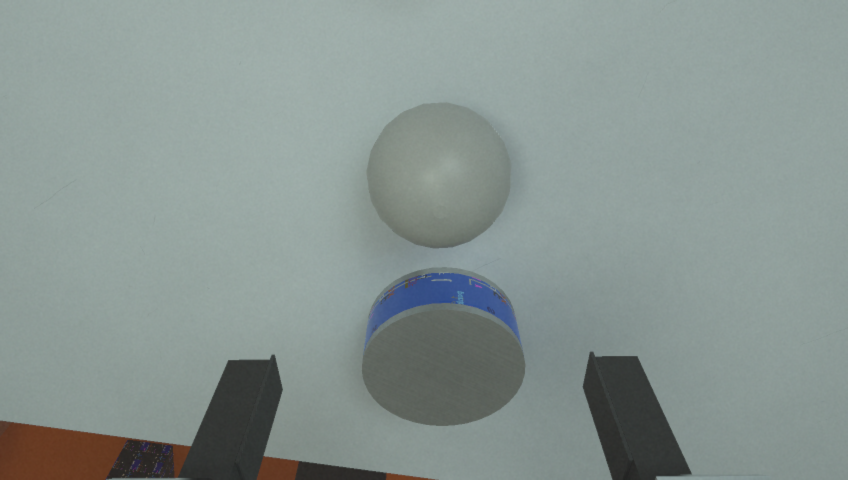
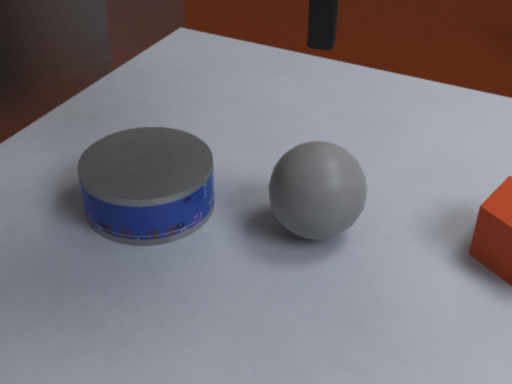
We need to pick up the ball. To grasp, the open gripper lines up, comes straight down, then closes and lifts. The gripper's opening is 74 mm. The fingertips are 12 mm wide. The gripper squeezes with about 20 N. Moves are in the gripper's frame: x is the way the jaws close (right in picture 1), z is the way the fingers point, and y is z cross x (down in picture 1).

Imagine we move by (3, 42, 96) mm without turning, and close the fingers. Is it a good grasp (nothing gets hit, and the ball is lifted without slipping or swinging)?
No.

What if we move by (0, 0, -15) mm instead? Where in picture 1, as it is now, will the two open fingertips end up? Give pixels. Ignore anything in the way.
(263, 421) and (602, 419)

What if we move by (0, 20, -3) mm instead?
(289, 433) and (577, 431)

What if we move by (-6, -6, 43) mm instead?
(288, 253) and (531, 250)
